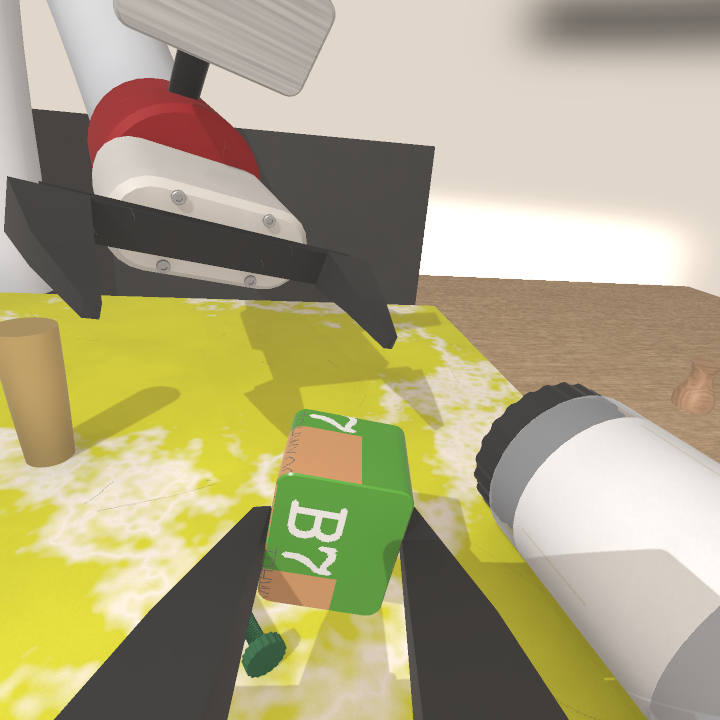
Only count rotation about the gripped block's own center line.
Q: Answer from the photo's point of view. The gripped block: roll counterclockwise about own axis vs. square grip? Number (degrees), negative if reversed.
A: -12.2
